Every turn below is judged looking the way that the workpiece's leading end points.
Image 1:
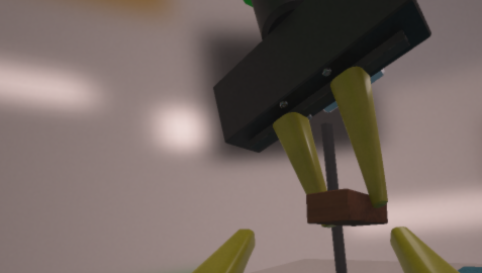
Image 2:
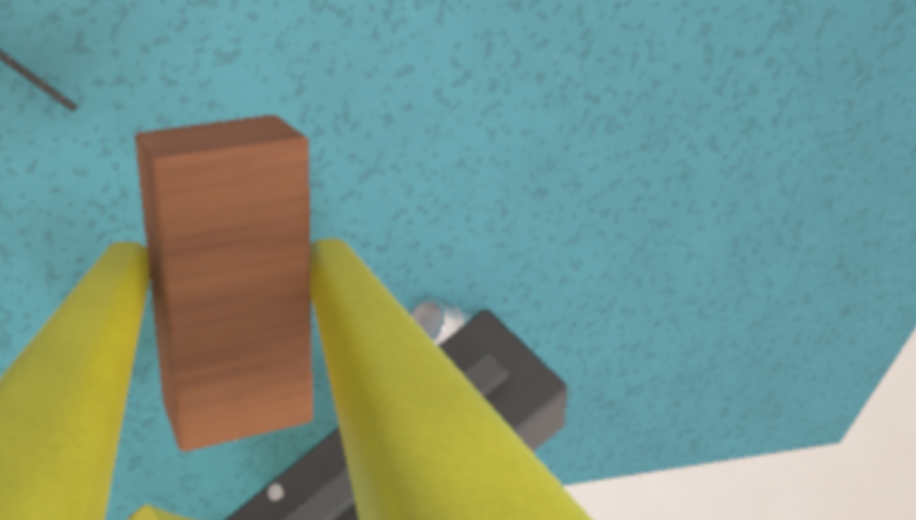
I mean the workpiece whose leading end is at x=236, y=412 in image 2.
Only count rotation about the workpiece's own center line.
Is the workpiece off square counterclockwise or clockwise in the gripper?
counterclockwise

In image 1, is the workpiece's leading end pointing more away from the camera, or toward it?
toward

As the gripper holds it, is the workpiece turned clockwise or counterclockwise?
counterclockwise
